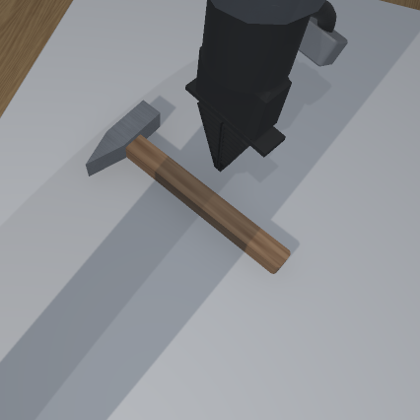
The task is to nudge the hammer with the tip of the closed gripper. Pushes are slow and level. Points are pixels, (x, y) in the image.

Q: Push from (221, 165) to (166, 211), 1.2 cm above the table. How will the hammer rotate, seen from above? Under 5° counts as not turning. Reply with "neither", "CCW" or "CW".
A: CW
